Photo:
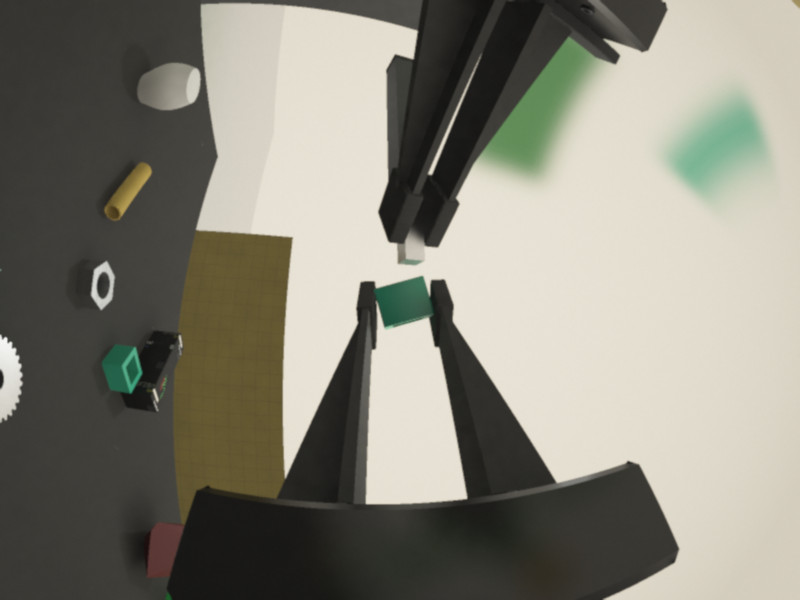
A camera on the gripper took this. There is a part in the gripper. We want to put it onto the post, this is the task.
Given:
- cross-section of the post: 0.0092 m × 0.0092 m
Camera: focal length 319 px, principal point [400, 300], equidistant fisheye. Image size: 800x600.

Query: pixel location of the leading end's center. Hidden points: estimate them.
[398, 286]

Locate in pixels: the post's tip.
[411, 262]

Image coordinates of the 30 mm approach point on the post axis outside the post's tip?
[413, 330]

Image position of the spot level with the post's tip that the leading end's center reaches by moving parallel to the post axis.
[397, 273]

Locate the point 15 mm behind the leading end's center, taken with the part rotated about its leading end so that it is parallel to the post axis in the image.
[399, 316]

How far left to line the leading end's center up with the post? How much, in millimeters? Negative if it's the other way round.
-6.5

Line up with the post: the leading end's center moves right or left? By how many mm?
Right, 6.5 mm

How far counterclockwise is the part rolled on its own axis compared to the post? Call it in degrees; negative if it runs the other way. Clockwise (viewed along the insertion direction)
22

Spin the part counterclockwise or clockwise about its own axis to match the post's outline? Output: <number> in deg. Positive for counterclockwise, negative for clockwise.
-22

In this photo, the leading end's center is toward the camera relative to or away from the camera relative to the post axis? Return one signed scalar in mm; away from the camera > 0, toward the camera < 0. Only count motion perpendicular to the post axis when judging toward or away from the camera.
20.7

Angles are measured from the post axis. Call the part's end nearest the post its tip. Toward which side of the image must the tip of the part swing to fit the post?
Right

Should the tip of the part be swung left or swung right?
It should be swung right.
